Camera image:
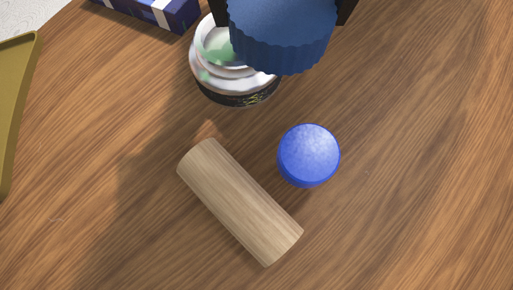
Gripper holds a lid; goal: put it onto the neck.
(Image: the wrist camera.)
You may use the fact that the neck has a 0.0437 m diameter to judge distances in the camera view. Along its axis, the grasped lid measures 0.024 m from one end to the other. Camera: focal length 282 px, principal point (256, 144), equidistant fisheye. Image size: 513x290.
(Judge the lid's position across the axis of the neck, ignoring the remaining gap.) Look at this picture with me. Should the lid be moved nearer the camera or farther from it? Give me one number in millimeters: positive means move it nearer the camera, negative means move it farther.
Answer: -1.9 mm
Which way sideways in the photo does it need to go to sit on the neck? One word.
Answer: left
